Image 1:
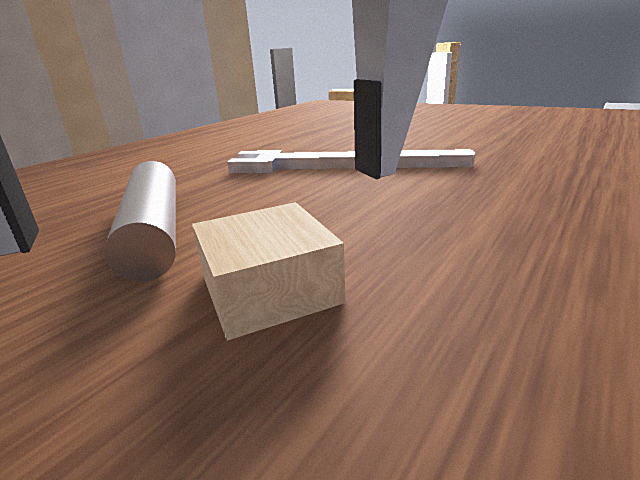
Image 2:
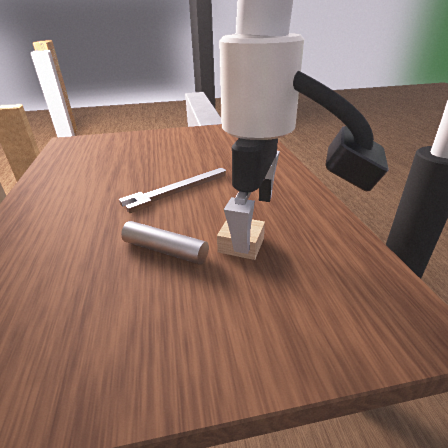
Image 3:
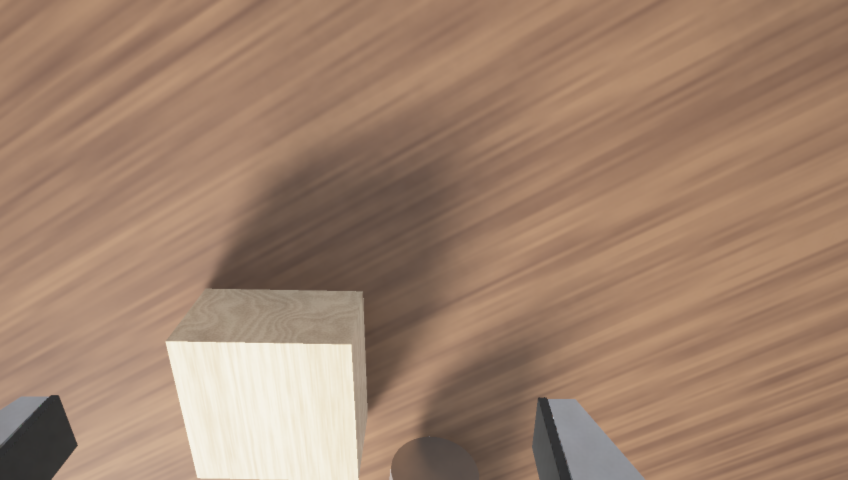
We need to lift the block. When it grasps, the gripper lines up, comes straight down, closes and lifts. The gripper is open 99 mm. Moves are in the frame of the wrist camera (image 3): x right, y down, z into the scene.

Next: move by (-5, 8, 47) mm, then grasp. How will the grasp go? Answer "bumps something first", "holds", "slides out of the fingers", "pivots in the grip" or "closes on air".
holds

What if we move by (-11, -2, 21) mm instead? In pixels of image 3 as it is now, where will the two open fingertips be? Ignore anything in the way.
(80, 383) and (472, 384)

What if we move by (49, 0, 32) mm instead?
(328, 380) and (690, 381)

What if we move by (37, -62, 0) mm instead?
(242, 128) and (707, 128)

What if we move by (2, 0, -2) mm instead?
(73, 423) and (546, 425)
